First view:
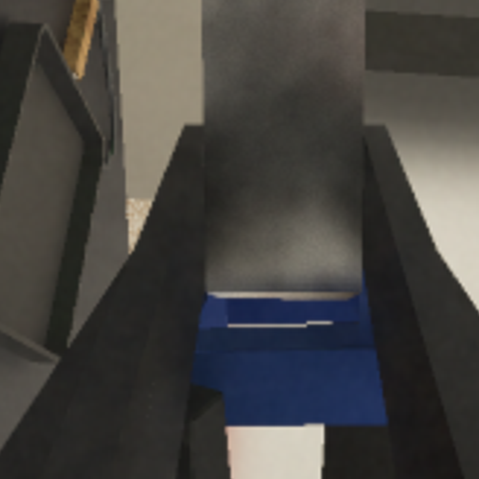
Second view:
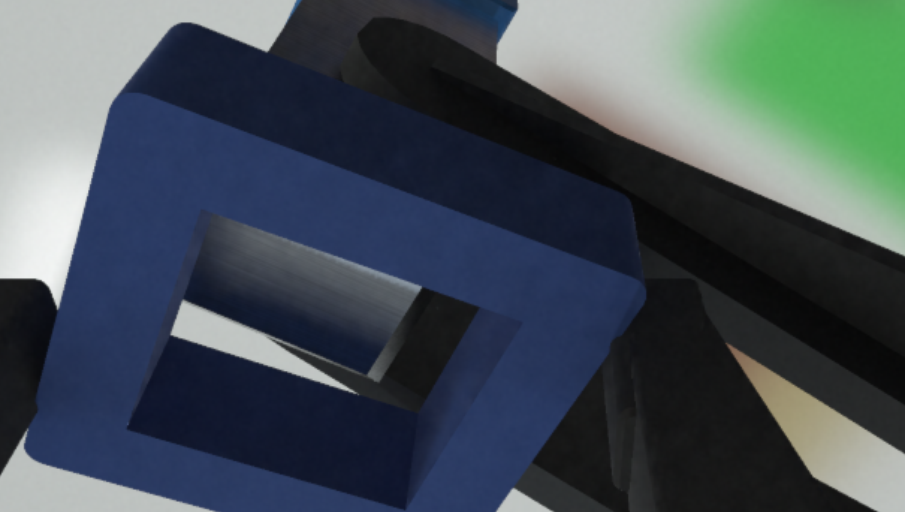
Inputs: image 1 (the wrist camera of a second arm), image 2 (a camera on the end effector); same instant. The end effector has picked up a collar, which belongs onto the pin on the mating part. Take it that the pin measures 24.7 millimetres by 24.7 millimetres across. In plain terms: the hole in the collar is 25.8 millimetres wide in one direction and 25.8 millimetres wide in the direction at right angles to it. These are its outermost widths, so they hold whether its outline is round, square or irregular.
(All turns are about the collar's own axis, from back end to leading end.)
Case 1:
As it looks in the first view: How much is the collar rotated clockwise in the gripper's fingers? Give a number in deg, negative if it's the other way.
-25.2
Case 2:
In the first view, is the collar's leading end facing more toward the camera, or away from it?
Toward
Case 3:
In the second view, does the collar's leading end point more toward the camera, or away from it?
Away
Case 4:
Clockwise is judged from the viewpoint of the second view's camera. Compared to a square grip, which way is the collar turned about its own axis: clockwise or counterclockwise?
Clockwise
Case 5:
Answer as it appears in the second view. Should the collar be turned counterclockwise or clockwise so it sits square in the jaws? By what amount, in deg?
Counterclockwise, 25.2°
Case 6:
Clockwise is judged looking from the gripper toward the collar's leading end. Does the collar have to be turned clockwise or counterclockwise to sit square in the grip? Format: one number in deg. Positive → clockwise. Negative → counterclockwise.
-25.2
